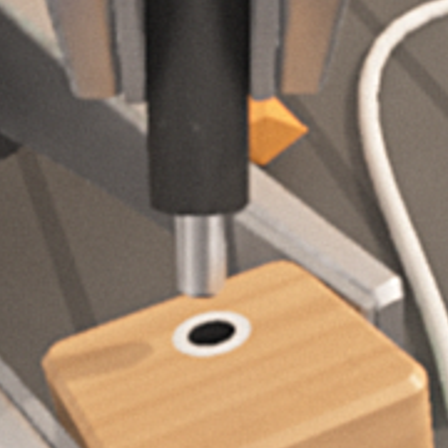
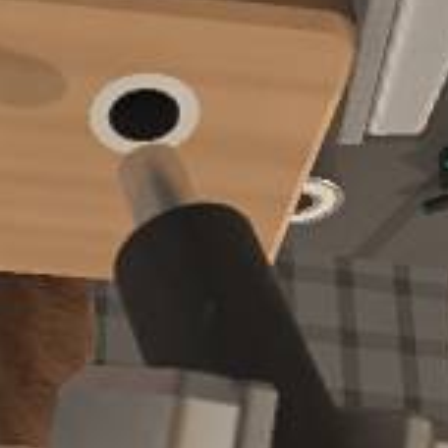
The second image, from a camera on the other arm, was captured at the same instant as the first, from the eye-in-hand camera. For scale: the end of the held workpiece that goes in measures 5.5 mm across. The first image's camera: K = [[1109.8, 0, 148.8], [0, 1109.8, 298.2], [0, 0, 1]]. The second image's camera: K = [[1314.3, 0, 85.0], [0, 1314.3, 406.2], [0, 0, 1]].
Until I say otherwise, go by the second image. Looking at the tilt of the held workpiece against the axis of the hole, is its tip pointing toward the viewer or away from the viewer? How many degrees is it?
1.7° away
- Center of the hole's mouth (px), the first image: [211, 333]
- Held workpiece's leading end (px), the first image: [201, 293]
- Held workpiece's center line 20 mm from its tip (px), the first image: [198, 122]
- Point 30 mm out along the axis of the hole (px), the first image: [162, 95]
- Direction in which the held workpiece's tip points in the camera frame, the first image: [0.03, 0.93, 0.37]
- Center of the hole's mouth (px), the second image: [144, 115]
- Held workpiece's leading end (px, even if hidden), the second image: [145, 162]
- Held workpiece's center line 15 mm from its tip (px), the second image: [199, 295]
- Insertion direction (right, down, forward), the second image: [-0.03, -0.83, 0.56]
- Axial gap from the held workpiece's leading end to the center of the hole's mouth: 6 mm
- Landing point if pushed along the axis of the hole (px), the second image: [141, 114]
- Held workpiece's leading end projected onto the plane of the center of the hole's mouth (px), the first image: [209, 333]
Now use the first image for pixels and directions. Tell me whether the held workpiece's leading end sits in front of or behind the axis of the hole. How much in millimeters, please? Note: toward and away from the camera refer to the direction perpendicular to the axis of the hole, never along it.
0 mm
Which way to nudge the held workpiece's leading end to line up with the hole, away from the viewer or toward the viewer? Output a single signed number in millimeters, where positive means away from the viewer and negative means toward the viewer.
0
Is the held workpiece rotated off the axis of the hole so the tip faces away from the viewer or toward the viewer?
Toward
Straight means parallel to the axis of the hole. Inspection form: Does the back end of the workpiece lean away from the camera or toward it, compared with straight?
The back end leans 8.1° away from the camera.
